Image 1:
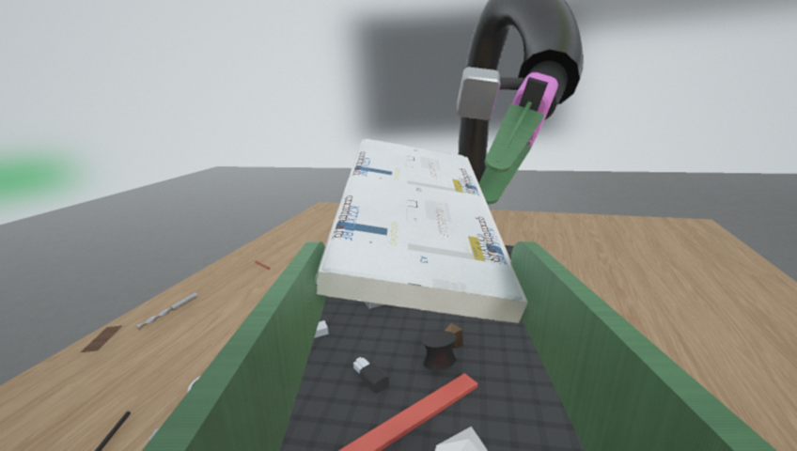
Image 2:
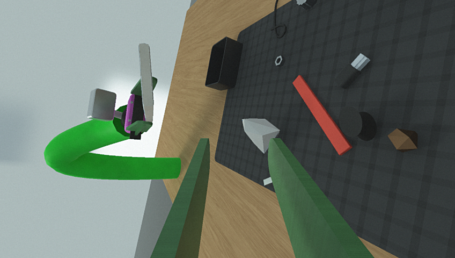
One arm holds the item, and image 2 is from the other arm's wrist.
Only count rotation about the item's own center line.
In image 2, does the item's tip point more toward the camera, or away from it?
Toward
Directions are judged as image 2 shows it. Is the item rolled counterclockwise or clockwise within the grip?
Counterclockwise
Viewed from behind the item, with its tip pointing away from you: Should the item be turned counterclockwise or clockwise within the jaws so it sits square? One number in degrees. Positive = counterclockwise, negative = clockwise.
10
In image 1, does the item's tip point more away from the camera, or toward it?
Away
